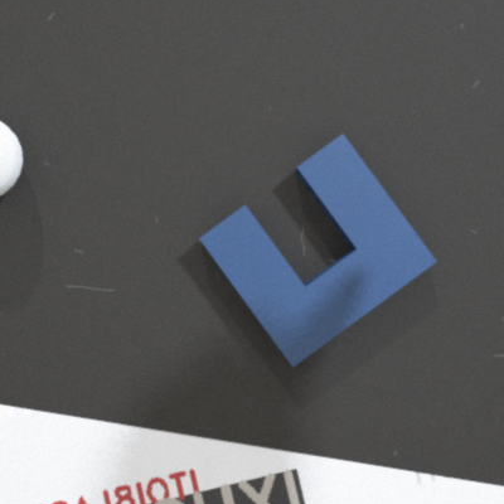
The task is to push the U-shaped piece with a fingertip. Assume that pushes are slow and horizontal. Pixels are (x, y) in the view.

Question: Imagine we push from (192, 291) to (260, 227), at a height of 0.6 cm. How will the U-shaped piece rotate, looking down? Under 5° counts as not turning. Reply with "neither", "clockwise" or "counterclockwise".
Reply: clockwise
